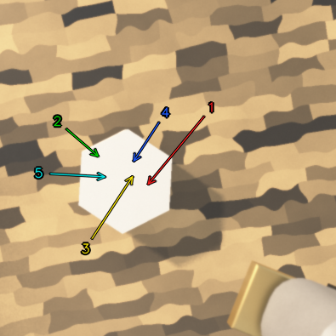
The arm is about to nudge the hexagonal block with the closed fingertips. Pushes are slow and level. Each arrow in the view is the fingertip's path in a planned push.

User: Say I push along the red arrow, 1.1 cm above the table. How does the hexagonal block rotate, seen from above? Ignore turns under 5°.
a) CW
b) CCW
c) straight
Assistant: a

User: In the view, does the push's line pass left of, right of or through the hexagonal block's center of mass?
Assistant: Right of it

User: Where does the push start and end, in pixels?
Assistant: From (203, 116) to (148, 184)
